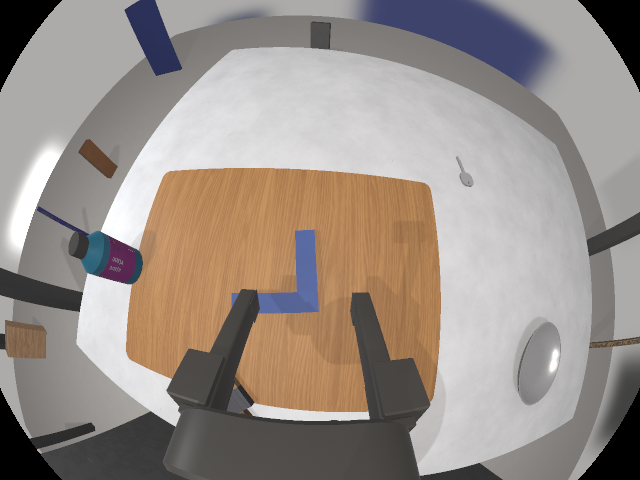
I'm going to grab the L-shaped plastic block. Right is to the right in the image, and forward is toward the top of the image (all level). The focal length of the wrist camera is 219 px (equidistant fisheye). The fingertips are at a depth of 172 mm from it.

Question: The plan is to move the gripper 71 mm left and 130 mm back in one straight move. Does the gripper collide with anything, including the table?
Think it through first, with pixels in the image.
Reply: Path of the gripper's tip: (304, 301) to (226, 432)
Height above the table: 59 mm to 59 mm
Nothing is in the way.
Answer: No

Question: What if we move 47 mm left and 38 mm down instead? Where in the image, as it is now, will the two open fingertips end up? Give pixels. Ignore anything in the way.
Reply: (225, 298) and (297, 303)

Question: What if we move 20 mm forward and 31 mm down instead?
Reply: (267, 280) and (345, 282)

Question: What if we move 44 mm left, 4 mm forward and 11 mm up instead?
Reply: (205, 290) and (295, 296)
